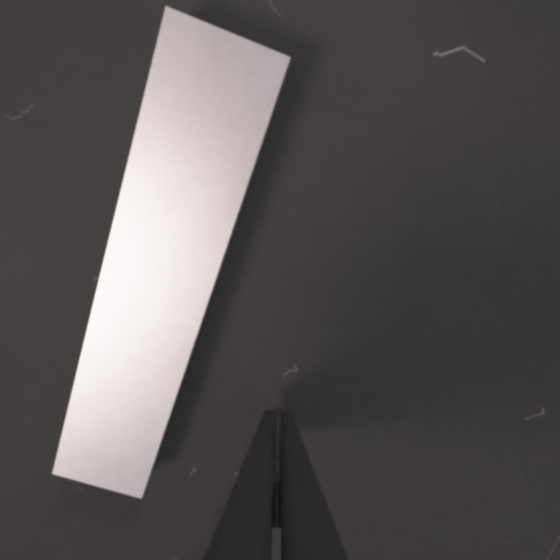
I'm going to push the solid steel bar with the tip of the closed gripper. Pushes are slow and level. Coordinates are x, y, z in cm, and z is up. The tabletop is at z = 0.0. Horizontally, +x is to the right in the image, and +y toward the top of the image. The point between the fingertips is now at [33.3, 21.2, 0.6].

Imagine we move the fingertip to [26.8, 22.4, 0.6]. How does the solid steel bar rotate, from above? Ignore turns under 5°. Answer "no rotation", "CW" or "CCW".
CW

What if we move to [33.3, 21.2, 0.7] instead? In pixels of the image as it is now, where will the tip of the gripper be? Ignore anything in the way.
[277, 427]

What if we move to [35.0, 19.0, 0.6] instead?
[329, 482]
